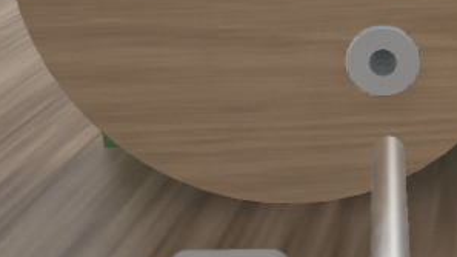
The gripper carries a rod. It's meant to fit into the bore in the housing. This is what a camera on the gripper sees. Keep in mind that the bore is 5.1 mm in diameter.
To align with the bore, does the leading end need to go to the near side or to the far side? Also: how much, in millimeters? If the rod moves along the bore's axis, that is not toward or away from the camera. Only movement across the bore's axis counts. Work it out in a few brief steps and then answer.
Leading end at [388, 150], bore at [382, 62]
Gap along the axis ≈ 43.0 mm
Pushed straight in, it lands at [387, 49]
Its miss has a component of 13.3 px to the near side
Scale that way ≈ 5.3 px/mm
Offset = 13.3 / 5.3 = 2.5 mm
So: far side, 2.5 mm

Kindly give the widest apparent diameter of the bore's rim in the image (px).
28 px

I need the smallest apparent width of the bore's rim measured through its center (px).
26 px

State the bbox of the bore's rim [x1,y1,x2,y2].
[368, 49, 396, 76]

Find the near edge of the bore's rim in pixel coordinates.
[382, 49]

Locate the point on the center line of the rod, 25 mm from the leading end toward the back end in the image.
[389, 250]

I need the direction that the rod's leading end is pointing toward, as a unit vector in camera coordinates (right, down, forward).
[-0.02, -0.38, 0.92]
